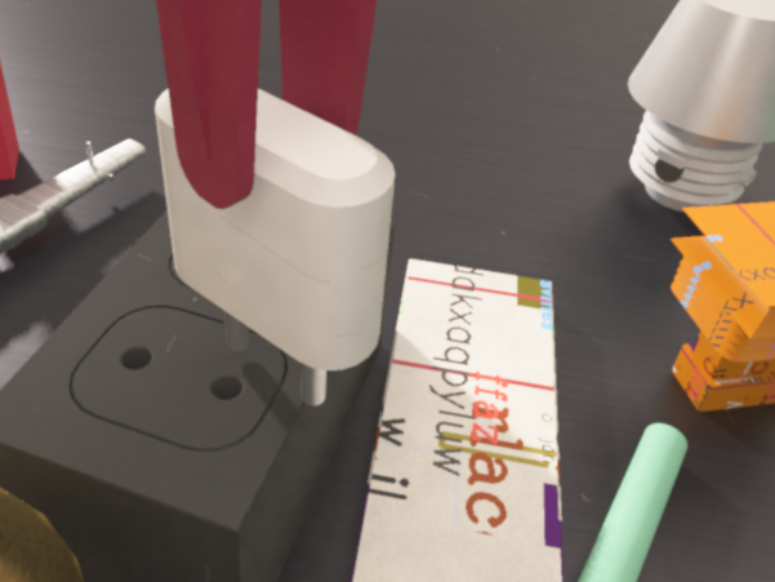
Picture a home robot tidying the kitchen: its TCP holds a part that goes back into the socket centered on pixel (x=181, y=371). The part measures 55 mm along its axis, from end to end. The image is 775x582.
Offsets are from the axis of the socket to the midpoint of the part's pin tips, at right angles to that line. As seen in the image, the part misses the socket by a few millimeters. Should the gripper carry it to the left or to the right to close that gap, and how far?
To the left, 17.3 mm

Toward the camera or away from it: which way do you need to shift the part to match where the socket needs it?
Away

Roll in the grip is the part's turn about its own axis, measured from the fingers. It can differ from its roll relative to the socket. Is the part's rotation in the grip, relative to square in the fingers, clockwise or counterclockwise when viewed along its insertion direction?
Counterclockwise

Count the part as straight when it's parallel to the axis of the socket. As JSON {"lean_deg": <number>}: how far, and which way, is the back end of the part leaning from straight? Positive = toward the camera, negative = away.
{"lean_deg": 2.1}

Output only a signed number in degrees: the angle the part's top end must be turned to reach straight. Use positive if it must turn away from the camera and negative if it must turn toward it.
2.1

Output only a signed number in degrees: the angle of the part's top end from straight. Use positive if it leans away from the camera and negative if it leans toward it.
-2.1

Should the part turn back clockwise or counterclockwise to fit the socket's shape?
counterclockwise
